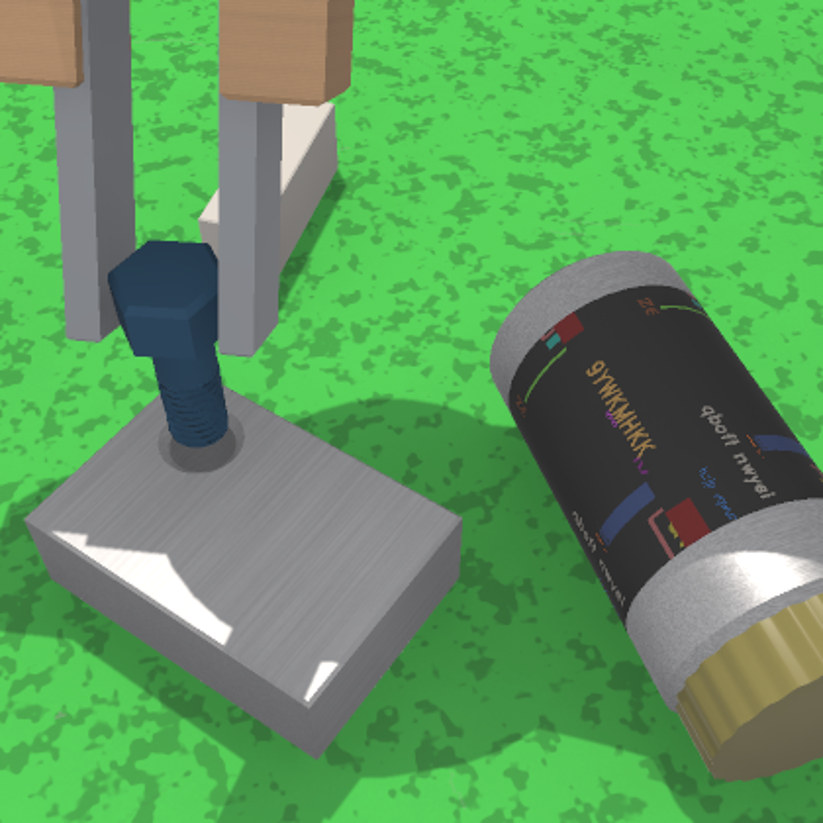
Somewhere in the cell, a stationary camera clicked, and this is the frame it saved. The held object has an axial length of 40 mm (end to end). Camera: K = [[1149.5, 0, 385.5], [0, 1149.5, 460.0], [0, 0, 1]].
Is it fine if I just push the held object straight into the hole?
Yes. It's lined up and straight, so guide it straight in.
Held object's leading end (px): x=199, y=426
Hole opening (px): x=201, y=439
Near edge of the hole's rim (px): x=207, y=464
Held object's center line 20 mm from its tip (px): x=184, y=356
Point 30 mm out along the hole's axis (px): x=177, y=334
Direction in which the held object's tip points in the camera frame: [0.01, 0.62, 0.79]
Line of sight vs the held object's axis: 41°
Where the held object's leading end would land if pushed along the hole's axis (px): x=202, y=439
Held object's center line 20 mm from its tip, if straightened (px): x=183, y=356
